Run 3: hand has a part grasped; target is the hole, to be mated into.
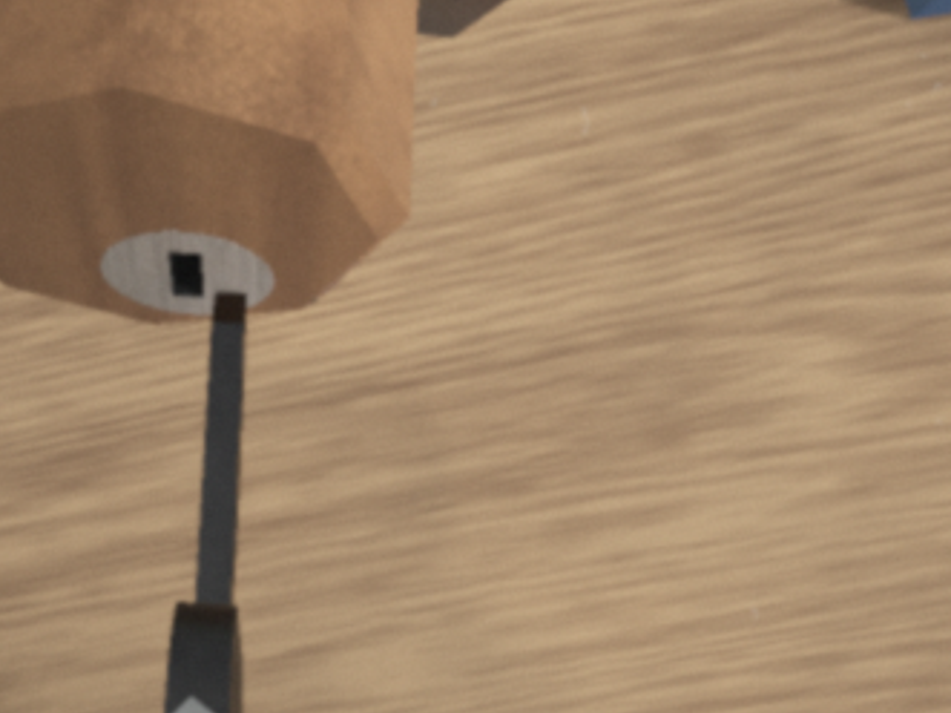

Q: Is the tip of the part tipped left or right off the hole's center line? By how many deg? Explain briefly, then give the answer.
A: Tip at (231, 298)
20 mm back along its center line: (213, 633)
If it were straight, that would be at (198, 629)
The difference has a component of 16.4 px right
At about 18.66 px/mm, that's 16.4 / 18.66 = 0.9 mm
Its back end leans asin(0.9 / 20) = 3° that way, so its tip points left
Answer: Left, 3°
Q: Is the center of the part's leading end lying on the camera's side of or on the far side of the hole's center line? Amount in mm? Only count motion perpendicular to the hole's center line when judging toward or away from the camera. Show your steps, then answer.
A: Tip at (231, 298), hole at (186, 275)
Gap along the axis ≈ 7.6 mm
Pushed straight in, it lands at (242, 191)
Its miss has a component of 88.8 px towards the camera
Scale that way ≈ 7.29 px/mm
Offset = 88.8 / 7.29 = 12.2 mm
Answer: Camera's side, 12.2 mm
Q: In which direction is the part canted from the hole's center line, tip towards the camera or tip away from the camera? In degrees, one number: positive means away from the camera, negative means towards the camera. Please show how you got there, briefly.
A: If it were straight, the part would be seen about 63° from end-on
It's seen about 65° from end-on
Its back end leans 65 - 63 = 2° away from the camera, so its tip points towards the camera
Answer: -2
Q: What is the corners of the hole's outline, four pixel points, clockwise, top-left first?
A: (167, 250), (202, 253), (204, 297), (172, 295)
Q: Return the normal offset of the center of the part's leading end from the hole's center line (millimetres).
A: 12.6 mm
